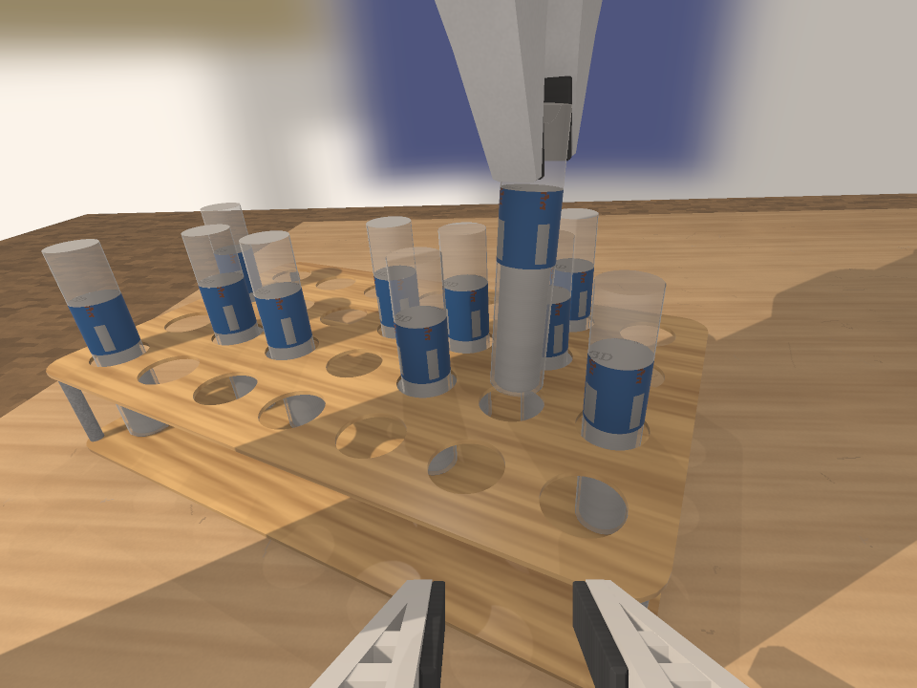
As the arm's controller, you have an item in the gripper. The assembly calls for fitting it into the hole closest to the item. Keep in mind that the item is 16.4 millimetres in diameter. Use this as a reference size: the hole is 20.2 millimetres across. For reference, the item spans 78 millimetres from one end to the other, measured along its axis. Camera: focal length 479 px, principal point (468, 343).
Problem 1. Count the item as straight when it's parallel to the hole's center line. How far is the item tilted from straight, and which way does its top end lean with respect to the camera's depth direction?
4 degrees, top end away from the camera
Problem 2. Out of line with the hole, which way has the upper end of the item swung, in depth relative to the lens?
Away from the lens
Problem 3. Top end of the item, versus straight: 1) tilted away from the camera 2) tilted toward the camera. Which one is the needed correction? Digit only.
2
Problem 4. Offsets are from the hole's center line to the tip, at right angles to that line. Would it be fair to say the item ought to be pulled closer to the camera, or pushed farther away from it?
pulled
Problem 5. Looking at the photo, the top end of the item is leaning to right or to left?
right
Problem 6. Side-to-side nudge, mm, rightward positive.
-1.5 mm
